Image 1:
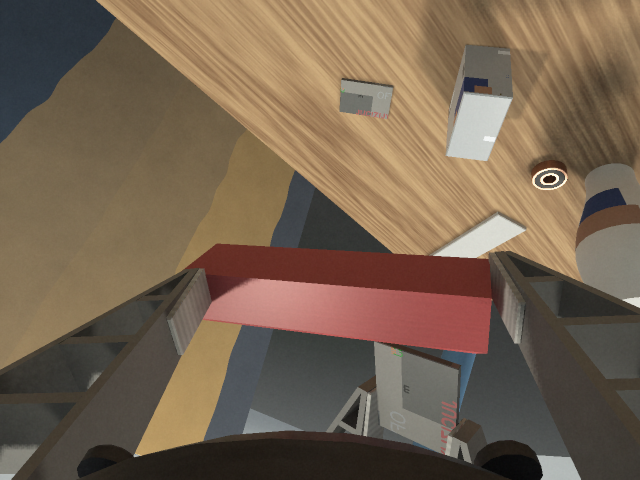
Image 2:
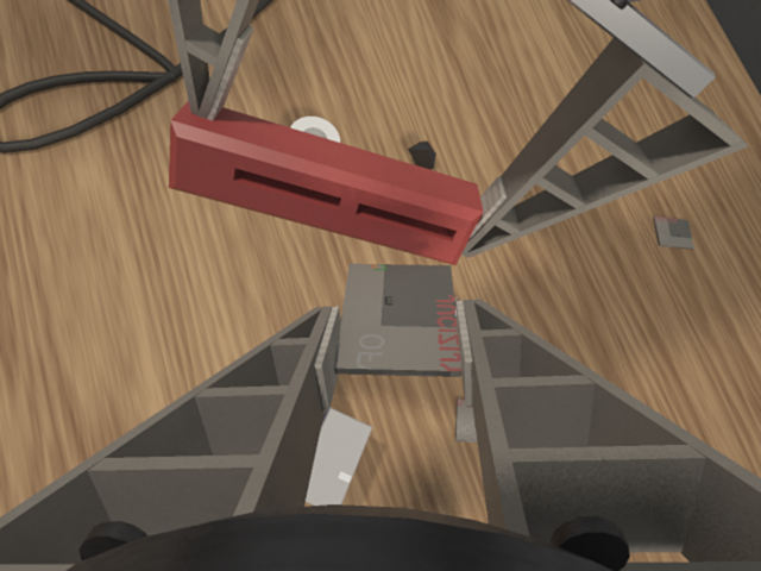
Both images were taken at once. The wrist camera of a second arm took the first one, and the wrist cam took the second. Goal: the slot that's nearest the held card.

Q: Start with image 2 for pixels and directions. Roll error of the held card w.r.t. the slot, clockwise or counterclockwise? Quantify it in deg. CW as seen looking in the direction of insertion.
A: Counterclockwise, 17°
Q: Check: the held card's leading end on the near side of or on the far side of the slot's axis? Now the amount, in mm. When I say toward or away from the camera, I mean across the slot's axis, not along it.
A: Far side, 5.6 mm
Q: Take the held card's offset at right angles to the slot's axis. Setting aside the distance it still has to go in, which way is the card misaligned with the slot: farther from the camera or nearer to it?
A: Farther
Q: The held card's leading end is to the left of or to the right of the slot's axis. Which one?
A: Left
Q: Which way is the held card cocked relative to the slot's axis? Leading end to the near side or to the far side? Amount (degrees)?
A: 0°
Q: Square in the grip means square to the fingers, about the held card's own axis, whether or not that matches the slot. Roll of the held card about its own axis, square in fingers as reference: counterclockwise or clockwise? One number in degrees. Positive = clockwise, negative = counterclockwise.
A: 5
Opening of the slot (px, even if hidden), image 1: (410, 331)
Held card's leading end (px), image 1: (415, 352)
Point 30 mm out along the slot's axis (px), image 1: (411, 422)
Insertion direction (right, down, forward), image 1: [-0.09, -0.91, -0.39]
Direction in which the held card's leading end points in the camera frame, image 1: [-0.09, -0.91, -0.39]
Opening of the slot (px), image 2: (406, 222)
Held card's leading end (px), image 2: (399, 267)
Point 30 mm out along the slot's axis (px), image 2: (406, 305)
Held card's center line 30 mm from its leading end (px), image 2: (397, 364)
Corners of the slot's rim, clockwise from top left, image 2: (358, 203), (457, 230), (452, 241), (355, 214)
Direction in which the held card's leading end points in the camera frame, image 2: [0.03, -0.64, 0.77]
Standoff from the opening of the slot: 10.7 mm
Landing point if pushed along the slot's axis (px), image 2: (400, 241)
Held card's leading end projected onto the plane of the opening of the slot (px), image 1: (415, 318)
